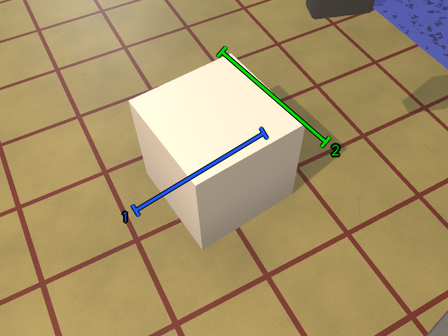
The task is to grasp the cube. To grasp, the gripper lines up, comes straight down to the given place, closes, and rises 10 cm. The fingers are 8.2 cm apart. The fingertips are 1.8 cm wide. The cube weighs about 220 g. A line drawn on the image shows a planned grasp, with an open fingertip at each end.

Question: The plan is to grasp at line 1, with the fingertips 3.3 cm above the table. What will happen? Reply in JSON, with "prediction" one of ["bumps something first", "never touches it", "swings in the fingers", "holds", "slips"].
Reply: {"prediction": "bumps something first"}
